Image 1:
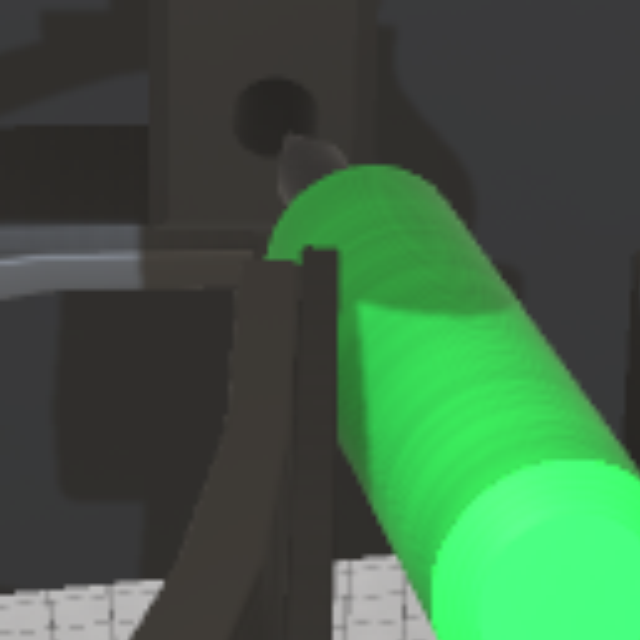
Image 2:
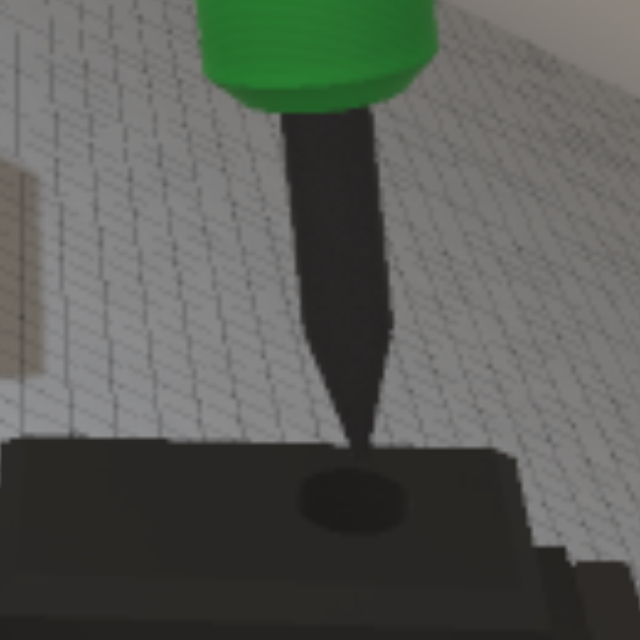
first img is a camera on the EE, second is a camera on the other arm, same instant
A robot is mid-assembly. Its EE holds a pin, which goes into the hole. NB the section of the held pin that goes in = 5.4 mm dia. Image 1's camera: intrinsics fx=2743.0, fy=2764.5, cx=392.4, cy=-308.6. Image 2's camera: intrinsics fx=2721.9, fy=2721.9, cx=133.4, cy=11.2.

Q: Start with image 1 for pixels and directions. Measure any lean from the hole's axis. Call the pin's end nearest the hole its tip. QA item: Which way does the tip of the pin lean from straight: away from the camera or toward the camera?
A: The tip leans 9° away from the camera.
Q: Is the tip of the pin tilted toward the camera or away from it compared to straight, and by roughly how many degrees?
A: Away from the camera, 9°
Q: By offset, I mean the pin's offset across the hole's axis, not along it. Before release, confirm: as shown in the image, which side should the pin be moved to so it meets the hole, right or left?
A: Left
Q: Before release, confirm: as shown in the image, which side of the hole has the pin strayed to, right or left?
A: Right
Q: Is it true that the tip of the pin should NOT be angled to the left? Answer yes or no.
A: yes
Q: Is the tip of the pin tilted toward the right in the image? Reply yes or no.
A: no
